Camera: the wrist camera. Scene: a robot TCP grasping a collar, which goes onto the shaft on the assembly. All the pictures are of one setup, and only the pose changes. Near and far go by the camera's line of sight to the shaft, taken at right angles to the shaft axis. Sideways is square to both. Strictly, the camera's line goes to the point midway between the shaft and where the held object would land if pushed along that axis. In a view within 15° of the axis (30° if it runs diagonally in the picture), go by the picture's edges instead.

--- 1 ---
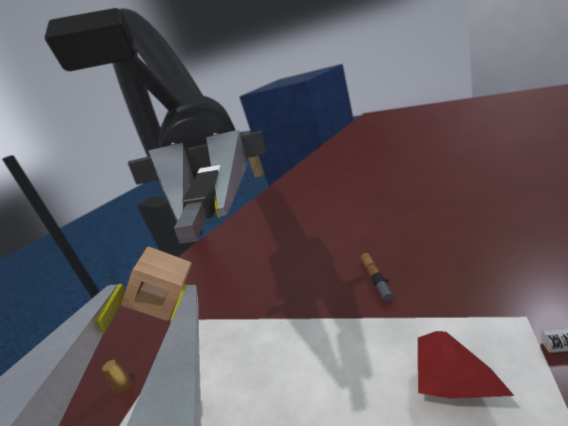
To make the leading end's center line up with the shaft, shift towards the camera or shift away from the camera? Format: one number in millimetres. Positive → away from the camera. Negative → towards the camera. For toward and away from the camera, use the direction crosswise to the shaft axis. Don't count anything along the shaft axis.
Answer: -2

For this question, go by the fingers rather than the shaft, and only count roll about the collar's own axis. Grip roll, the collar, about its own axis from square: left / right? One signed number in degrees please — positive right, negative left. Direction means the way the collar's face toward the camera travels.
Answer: 25

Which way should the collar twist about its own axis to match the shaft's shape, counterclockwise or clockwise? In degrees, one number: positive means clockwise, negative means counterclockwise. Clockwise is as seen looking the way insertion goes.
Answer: -35

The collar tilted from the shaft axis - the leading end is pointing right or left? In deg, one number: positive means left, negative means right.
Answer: -1

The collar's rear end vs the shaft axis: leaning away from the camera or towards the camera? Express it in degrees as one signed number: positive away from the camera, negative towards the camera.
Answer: -1

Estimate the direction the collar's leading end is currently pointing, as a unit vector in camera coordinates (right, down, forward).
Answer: [0.00, -0.45, 0.90]

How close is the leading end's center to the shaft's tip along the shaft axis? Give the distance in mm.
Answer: 26 mm

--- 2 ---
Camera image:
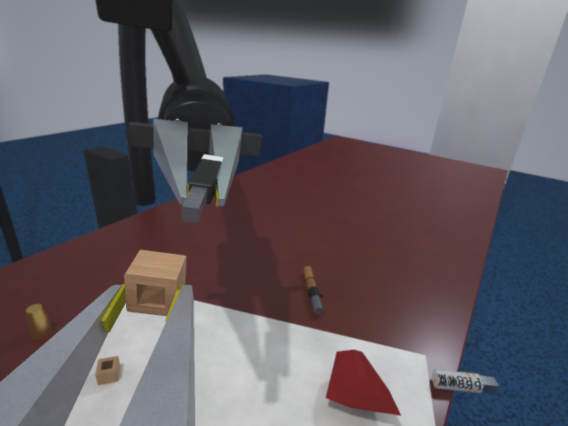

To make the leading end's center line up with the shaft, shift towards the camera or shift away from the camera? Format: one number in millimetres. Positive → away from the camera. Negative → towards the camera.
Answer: 0

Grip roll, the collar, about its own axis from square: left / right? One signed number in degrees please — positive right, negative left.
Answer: 9

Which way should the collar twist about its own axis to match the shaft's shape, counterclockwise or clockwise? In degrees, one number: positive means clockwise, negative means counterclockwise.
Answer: 0

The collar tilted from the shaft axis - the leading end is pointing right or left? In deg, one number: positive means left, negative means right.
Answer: 0

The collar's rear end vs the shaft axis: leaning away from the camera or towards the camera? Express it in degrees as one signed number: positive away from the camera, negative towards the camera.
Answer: 0

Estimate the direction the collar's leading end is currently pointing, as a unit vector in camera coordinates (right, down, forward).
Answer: [0.00, -0.47, 0.88]

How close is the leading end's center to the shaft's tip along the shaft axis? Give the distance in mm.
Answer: 47 mm
